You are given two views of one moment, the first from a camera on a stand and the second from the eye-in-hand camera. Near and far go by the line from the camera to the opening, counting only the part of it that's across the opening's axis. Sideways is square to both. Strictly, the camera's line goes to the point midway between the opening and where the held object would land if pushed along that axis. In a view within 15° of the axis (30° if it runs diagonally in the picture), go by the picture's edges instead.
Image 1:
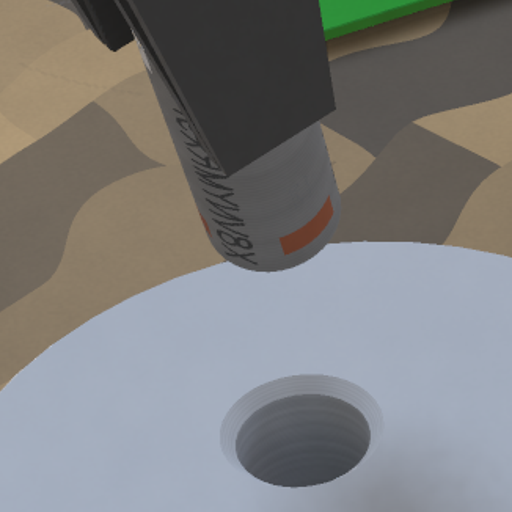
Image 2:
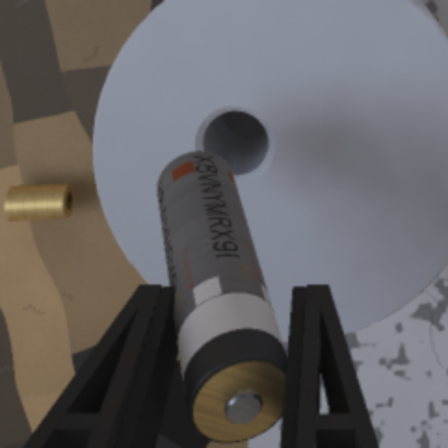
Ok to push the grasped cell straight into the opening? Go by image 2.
Not yet. Tilt the grasped cell's tail end 21° to the left and 6° toward the viewer, pivoting on its tip. Shift the grasped cell 4.3 mm to the right. Then push it straight in.

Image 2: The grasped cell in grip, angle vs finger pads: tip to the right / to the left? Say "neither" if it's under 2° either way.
Left

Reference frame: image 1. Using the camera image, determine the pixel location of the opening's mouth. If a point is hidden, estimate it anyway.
[301, 429]

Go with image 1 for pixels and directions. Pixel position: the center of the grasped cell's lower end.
[273, 213]

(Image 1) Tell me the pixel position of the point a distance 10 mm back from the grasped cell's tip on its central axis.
[257, 163]

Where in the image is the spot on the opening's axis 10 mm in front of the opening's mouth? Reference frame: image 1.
[293, 360]

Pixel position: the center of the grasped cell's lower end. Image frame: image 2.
[195, 183]

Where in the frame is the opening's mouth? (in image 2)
[234, 145]

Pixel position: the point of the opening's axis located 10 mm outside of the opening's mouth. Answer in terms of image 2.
[228, 161]

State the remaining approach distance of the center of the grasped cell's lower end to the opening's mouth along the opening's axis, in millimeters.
26.6 mm

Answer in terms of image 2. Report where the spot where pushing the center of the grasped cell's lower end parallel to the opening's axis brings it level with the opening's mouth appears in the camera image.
[216, 138]

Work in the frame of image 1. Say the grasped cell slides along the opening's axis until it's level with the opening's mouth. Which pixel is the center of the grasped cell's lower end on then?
[297, 403]

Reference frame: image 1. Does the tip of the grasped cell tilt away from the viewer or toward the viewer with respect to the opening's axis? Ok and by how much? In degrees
Away, 21°
